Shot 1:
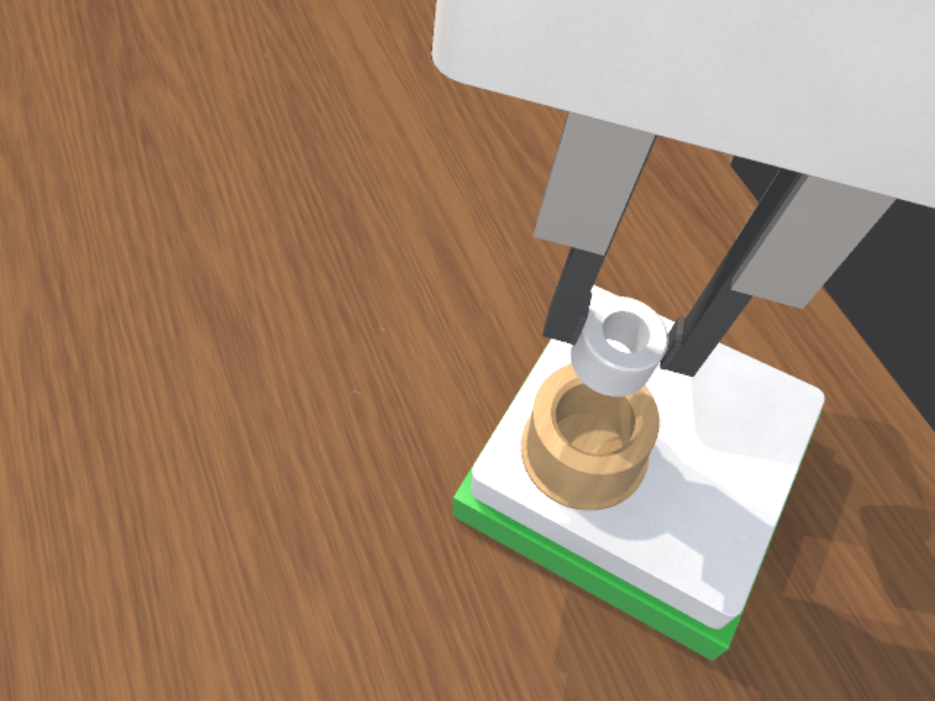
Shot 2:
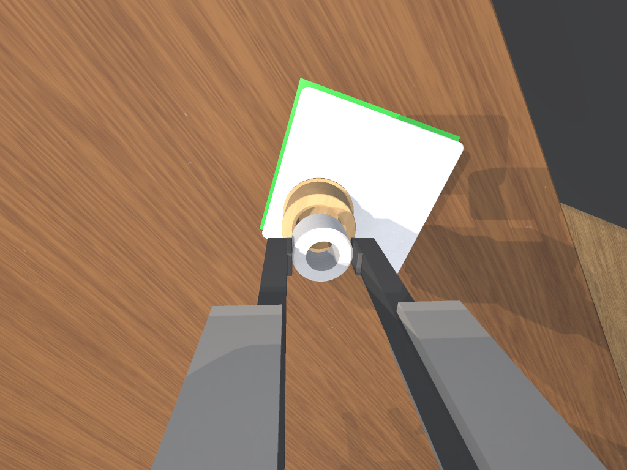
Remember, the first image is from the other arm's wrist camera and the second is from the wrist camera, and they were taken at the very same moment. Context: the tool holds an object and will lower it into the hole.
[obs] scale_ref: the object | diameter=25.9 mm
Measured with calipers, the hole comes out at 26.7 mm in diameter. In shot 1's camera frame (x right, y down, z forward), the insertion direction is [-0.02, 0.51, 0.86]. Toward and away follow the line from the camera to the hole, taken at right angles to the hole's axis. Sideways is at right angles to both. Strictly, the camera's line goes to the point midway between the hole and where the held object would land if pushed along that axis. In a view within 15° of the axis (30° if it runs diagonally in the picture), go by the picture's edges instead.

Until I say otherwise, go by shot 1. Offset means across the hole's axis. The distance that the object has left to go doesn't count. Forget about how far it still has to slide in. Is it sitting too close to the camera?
No

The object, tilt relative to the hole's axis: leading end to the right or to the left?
left

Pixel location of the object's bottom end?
(611, 359)

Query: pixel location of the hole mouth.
(596, 414)

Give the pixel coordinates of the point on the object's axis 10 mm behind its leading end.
(620, 343)

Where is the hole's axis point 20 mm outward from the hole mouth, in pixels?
(606, 386)

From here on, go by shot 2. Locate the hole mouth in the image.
(318, 229)

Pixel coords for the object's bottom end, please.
(318, 239)

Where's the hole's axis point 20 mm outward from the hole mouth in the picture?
(318, 246)

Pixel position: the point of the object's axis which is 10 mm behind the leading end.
(321, 249)

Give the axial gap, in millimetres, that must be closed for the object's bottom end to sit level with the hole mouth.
26 mm

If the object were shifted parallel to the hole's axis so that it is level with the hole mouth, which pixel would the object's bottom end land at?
(318, 219)

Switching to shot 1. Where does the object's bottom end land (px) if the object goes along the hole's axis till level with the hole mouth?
(598, 397)

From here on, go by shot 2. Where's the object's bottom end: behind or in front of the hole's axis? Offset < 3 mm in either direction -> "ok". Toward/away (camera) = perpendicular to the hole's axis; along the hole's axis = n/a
in front
